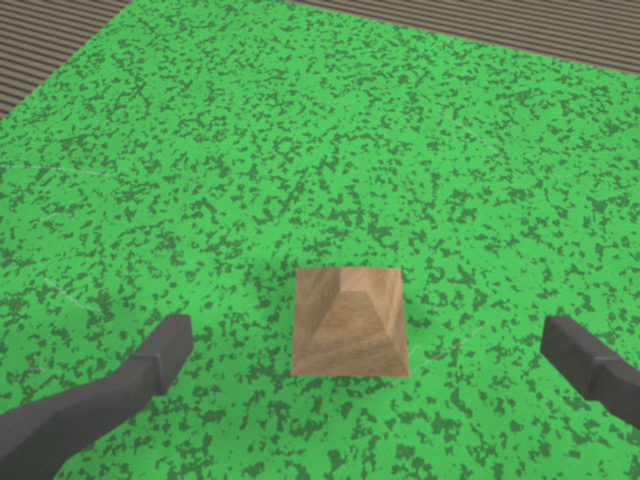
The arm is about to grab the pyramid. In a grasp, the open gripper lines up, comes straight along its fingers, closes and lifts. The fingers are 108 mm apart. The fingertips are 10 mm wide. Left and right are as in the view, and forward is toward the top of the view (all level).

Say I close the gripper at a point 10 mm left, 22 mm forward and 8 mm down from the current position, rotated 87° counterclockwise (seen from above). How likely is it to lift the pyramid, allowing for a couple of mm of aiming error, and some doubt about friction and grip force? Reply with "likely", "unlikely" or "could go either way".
likely
